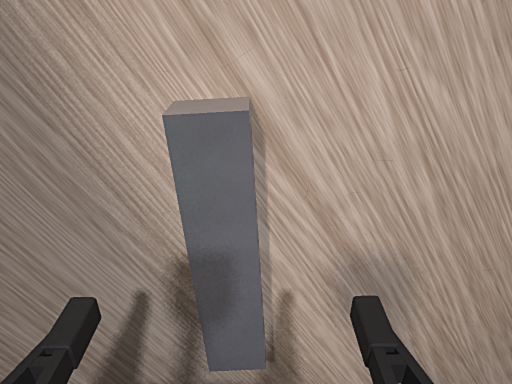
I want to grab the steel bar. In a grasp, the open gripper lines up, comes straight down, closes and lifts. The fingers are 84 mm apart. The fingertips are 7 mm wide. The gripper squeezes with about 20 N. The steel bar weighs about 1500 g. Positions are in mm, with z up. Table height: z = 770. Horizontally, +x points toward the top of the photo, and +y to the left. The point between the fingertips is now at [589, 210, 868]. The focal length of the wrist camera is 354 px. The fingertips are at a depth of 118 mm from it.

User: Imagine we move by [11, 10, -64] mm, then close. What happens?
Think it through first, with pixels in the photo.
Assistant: Open fingertips: [125, 189] and [299, 189]
Their height above the table: 34 mm
Way in: clear.
Between the pads: nothing. They close 7 mm short of it.
Answer: The fingers miss it, and close on air.
